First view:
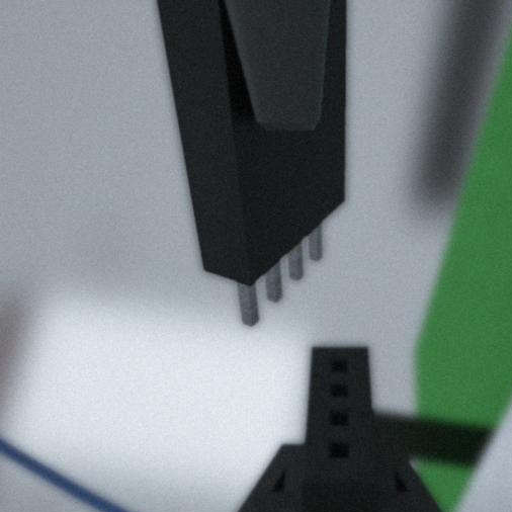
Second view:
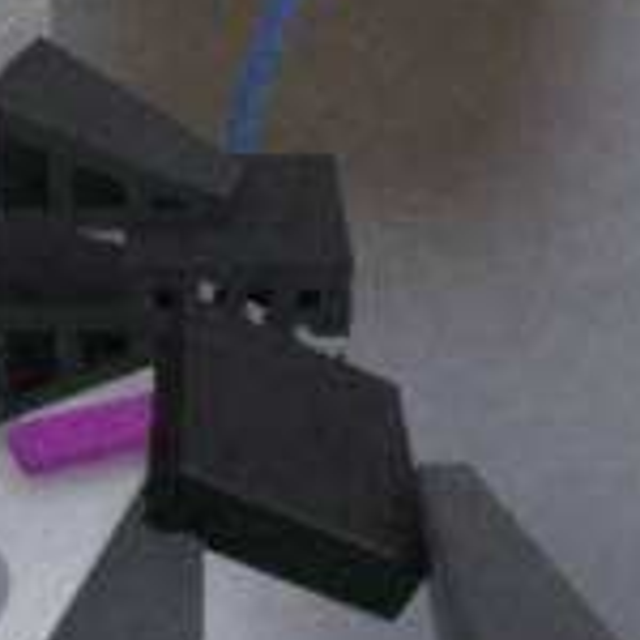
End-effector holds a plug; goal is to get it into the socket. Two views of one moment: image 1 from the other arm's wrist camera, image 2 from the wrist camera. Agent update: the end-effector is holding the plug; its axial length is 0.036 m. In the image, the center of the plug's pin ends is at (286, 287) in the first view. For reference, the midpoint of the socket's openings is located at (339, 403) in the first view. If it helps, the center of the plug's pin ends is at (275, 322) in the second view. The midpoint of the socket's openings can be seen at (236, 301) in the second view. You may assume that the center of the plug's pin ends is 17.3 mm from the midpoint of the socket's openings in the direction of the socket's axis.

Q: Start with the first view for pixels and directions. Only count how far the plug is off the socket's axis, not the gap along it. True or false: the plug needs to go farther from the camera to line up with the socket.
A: False

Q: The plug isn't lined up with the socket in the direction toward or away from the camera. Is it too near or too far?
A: Too far

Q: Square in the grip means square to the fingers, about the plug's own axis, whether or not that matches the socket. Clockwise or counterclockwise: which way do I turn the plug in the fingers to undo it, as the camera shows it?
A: counterclockwise

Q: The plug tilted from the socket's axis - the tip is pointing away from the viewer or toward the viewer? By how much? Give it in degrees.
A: 0°

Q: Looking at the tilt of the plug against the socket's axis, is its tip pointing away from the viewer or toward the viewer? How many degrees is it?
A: 0°

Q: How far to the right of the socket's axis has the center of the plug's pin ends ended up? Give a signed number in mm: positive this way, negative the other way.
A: -6.6

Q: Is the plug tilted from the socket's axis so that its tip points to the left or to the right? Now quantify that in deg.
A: 0°

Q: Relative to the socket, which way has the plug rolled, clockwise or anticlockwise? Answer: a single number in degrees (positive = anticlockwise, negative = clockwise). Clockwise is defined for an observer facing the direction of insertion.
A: -27

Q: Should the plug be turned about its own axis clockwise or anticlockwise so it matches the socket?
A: anticlockwise
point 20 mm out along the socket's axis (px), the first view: (339, 286)
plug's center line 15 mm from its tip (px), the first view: (278, 177)
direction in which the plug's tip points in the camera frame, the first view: [0.00, 0.83, 0.56]
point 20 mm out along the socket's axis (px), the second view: (239, 398)
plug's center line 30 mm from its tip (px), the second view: (288, 507)
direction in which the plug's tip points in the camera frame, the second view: [0.00, -0.34, 0.94]
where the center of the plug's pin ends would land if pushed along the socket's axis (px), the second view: (269, 243)
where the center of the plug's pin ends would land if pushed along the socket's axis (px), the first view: (292, 385)
